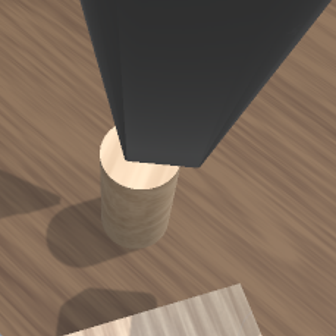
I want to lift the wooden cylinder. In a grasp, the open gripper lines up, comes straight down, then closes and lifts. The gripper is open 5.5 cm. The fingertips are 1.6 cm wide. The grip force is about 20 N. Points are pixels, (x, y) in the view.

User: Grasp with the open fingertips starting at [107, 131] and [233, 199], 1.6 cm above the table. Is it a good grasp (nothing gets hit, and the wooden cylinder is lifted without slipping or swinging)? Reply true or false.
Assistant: false
